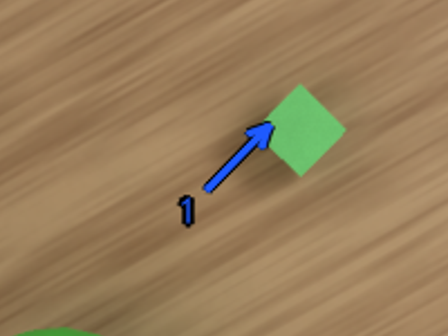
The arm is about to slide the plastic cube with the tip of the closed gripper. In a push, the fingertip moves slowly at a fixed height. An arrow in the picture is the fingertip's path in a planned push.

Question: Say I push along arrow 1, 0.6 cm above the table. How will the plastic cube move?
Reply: It slides, and turns clockwise by about 30° (seen from above).
